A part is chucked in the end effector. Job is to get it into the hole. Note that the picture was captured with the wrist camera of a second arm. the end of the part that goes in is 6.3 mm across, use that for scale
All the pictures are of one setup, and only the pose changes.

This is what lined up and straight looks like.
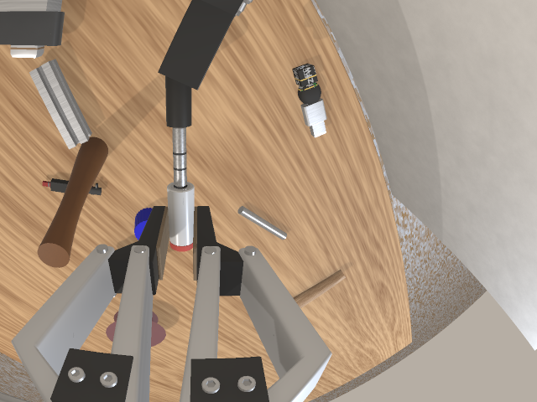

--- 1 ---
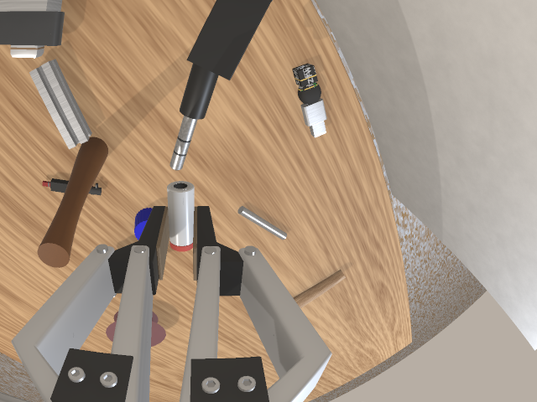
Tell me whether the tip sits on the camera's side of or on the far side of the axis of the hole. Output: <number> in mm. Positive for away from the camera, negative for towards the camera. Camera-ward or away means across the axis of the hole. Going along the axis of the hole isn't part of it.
3.2
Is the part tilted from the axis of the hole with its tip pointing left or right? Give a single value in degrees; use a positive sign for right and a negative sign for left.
-15.1
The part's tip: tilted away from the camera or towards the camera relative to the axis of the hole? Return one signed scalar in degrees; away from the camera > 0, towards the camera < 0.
15.3
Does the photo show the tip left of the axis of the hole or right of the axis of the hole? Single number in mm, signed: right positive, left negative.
-2.1
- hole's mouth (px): [180, 185]
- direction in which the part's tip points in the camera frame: [-0.28, 0.78, 0.56]
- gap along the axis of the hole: 8.4 mm
